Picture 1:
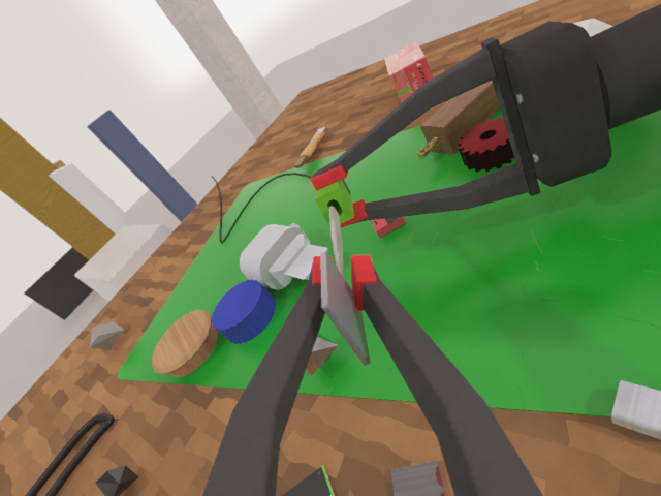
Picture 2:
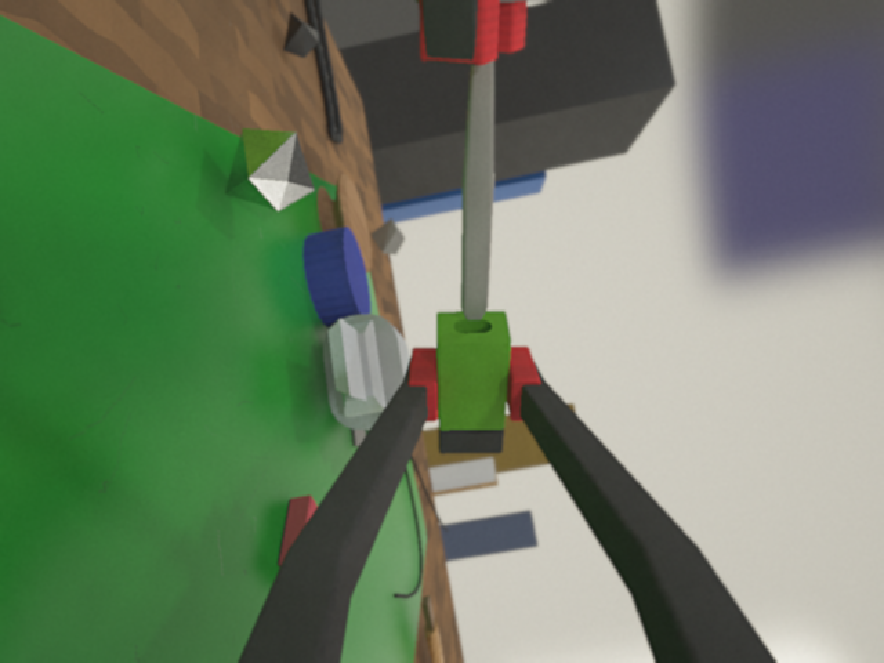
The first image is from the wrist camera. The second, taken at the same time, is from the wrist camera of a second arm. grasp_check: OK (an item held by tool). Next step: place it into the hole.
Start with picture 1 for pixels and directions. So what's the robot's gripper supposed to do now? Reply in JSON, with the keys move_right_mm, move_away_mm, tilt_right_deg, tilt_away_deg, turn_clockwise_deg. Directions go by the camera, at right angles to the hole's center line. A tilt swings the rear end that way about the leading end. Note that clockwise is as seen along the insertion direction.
{"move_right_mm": 0.9, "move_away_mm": 0.0, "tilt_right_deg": -1, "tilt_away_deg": 1, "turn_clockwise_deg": 3}
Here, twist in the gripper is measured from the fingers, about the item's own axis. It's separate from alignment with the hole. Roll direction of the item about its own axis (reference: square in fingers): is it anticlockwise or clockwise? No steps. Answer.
anticlockwise
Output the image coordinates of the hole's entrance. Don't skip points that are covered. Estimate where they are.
(334, 208)
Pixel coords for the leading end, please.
(333, 209)
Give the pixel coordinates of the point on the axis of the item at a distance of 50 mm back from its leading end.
(337, 245)
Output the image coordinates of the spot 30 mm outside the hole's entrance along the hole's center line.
(336, 227)
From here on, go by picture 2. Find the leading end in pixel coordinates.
(474, 317)
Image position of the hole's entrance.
(472, 326)
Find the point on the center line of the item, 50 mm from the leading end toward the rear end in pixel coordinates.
(479, 153)
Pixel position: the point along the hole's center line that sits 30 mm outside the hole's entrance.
(475, 236)
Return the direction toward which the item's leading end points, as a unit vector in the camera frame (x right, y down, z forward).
[0.01, 0.81, 0.59]
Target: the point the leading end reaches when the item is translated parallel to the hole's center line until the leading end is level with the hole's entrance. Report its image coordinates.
(473, 324)
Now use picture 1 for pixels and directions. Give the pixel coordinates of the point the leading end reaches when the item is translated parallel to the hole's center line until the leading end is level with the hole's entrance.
(333, 208)
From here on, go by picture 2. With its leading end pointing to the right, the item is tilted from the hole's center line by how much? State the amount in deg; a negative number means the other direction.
0
